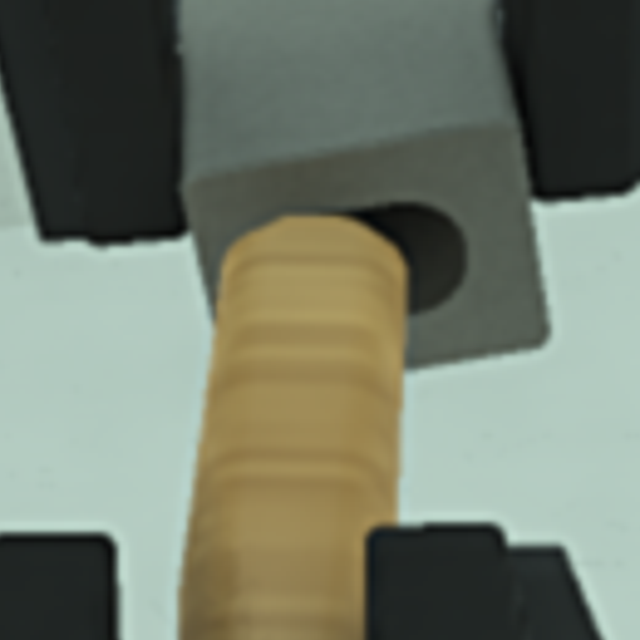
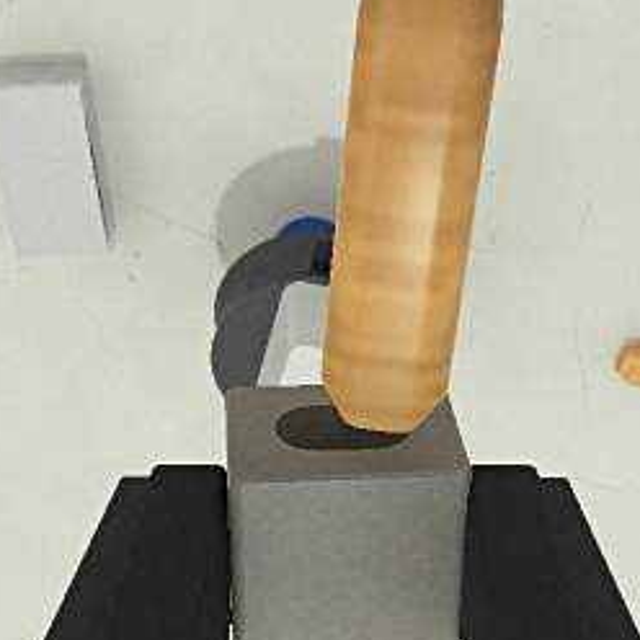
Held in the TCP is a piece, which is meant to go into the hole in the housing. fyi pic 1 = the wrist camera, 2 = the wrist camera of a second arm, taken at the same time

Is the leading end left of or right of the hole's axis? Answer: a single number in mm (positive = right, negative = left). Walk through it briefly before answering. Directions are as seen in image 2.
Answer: Leading end at (379, 419), hole at (343, 426)
Gap along the axis ≈ 2.8 mm
Pushed straight in, it lands at (378, 445)
Its miss has a component of 35.7 px right
Scale that way ≈ 10.41 px/mm
Offset = 35.7 / 10.41 = 3.4 mm
=> 3.4

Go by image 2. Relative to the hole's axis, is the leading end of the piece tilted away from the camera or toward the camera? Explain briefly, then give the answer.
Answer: Leading end at (379, 419)
30 mm back along its center line: (419, 107)
If it were straight, that would be at (389, 108)
The difference has a component of 3.8 px away from the camera
At about 3.8 px/mm, that's 3.8 / 3.8 = 1.0 mm
Its back end leans asin(1.0 / 30) = 2° that way, so its leading end points toward the camera
=> Toward

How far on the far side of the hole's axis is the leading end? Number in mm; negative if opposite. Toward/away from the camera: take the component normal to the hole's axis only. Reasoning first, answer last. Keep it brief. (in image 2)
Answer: Image 2: leading end at (379, 419), hole at (343, 426)
Image 1: leading end at (317, 246), hole at (370, 265)
Let g be the gap along the axis, d the offset away from image 2's camera, and s the offset to the right in image 2
s ≈ 3.4 mm
In image 2 it looks 0.7 mm out along the axis: 0.86 g + 0.5 d - 0.01 s = 0.7
In image 1 it looks -1.6 mm out along the axis: 0.49 g + 0.87 d - 0.03 s = -1.6
Solving: g = 2.8 mm, d = -3.3 mm
=> -3.3

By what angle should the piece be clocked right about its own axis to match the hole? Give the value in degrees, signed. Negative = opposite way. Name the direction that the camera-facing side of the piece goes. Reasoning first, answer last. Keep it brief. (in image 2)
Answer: Across its leading end, its midline runs from (342, 414) to (417, 424)
Matched to the hole, that would run from (342, 417) to (416, 421)
So it's rolled about 10° left
=> 10

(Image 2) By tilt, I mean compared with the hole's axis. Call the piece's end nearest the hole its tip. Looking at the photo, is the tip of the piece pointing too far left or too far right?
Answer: It's pointing too far left.

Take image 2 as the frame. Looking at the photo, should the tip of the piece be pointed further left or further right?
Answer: It should be pointed further right.

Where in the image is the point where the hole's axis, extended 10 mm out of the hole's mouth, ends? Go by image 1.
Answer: (378, 342)

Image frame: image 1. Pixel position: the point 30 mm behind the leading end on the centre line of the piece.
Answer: (292, 521)

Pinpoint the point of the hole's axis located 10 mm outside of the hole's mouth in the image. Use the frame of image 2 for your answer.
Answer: (345, 334)

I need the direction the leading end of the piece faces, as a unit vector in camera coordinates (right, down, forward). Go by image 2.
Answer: [-0.12, 0.87, 0.48]

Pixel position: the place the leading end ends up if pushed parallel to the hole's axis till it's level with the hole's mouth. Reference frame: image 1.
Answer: (315, 225)

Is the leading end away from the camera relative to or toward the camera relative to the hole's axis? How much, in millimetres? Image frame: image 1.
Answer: Toward, 3.4 mm

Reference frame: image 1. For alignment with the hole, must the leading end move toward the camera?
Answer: No

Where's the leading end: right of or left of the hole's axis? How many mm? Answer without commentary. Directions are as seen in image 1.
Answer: Left, 3.4 mm
